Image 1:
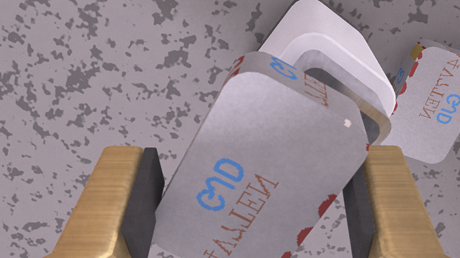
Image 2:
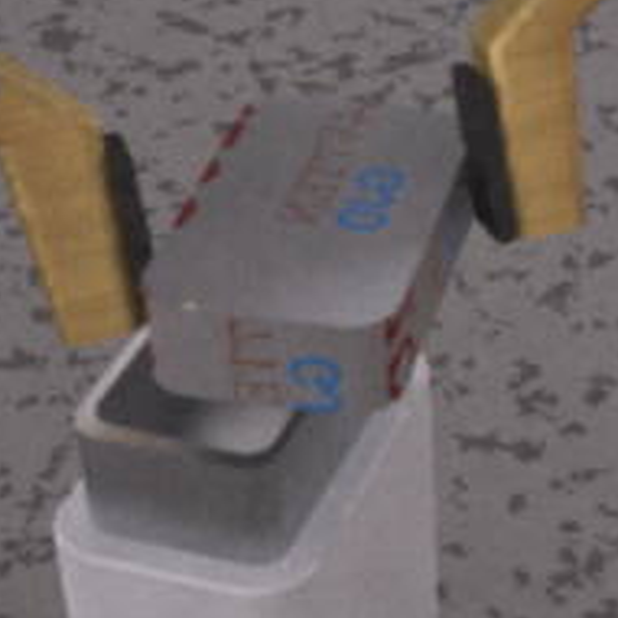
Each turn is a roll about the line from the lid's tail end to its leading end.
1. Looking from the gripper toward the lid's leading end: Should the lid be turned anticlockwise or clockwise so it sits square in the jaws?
Anticlockwise
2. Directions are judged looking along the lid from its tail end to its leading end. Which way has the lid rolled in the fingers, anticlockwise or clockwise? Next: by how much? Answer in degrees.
29.3° clockwise
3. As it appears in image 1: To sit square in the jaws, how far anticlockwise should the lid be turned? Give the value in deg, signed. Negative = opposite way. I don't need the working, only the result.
29.3
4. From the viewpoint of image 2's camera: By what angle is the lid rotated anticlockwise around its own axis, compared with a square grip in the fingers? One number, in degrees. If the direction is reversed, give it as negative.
-29.3
